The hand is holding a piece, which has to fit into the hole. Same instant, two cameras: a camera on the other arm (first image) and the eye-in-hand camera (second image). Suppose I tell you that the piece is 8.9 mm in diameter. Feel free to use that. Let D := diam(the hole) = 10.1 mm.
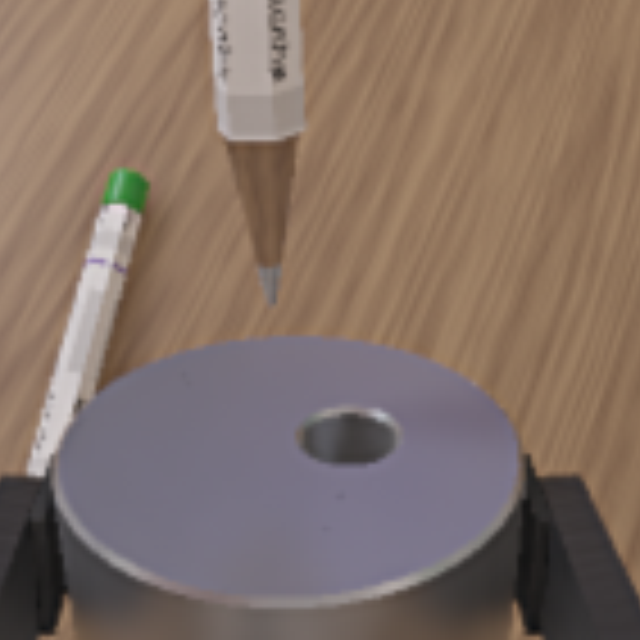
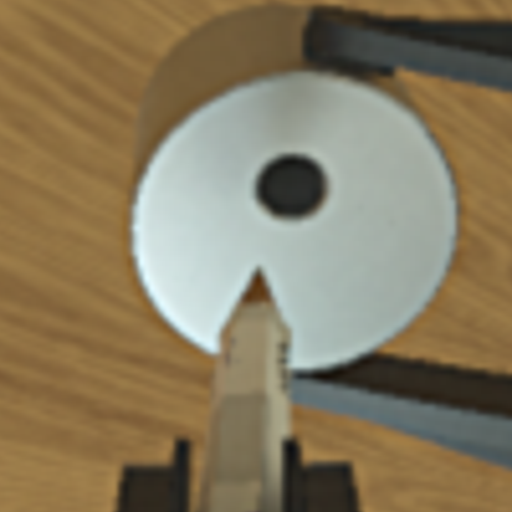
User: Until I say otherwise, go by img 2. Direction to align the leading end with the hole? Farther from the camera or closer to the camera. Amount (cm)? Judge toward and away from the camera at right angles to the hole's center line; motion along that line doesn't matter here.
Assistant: 0.55 cm closer
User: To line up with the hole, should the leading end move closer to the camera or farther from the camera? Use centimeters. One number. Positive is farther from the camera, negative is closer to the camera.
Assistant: -0.55
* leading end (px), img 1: [271, 304]
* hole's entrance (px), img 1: [349, 435]
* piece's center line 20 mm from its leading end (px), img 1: [260, 121]
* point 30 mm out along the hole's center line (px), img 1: [347, 181]
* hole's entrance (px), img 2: [292, 188]
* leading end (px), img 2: [259, 269]
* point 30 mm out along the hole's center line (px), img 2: [312, 270]
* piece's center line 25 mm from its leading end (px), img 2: [253, 352]
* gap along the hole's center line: 1.43 cm
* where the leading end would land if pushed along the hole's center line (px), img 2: [253, 230]
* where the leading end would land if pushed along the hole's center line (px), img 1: [275, 416]
